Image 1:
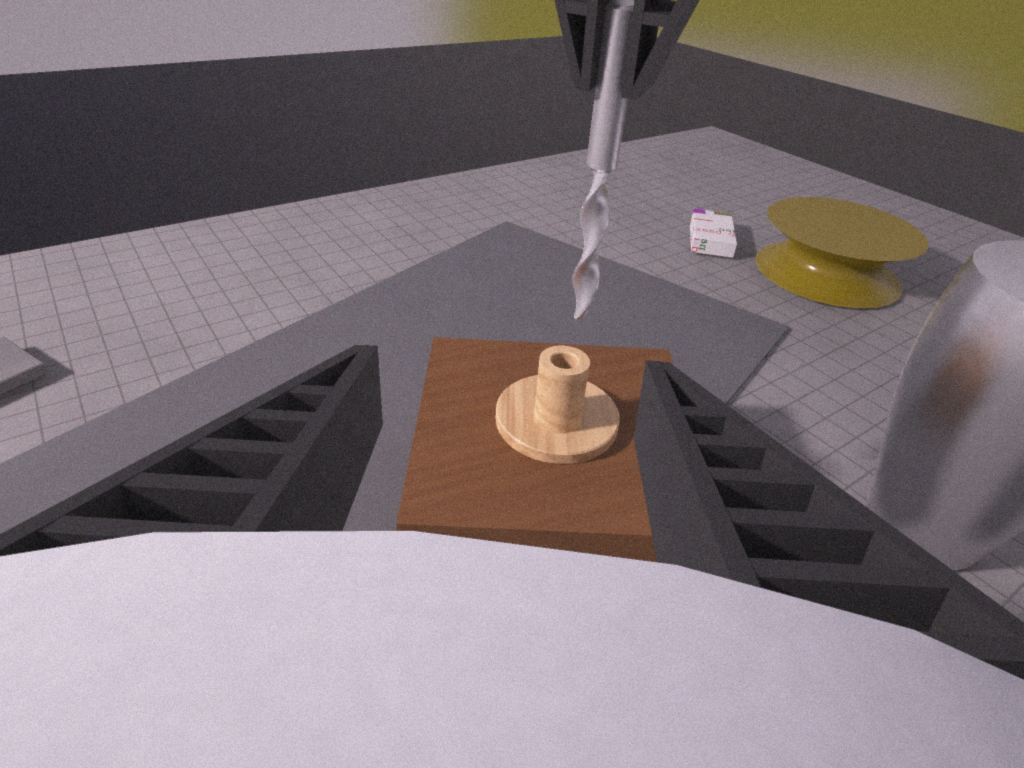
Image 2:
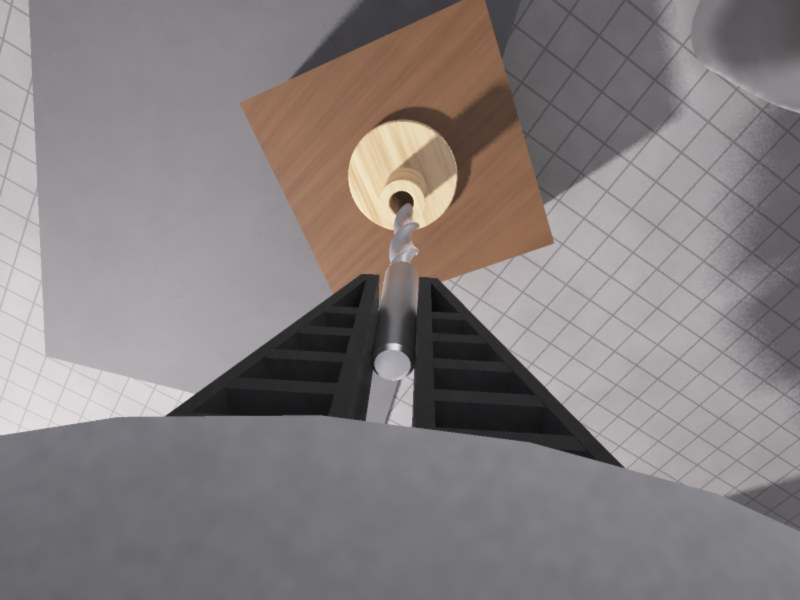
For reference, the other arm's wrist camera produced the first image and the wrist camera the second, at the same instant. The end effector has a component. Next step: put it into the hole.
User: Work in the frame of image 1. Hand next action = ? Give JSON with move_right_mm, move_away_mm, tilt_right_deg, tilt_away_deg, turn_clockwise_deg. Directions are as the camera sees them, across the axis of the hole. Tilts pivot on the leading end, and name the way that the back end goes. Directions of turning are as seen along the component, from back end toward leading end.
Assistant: {"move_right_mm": -3.3, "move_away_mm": -0.1, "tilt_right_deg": 0, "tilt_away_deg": 3, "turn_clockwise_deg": 0}
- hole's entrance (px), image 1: (564, 359)
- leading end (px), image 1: (581, 312)
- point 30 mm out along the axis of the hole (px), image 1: (574, 284)
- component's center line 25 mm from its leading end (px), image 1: (590, 244)
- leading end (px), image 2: (407, 214)
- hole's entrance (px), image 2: (401, 203)
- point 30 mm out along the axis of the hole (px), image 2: (396, 225)
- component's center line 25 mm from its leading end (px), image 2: (405, 241)
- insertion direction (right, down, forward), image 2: [0.06, -0.42, 0.91]
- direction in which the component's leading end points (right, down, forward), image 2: [0.05, -0.47, 0.88]
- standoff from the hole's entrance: 19.9 mm
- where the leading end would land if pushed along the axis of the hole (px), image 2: (410, 201)
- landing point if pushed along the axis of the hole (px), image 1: (574, 361)
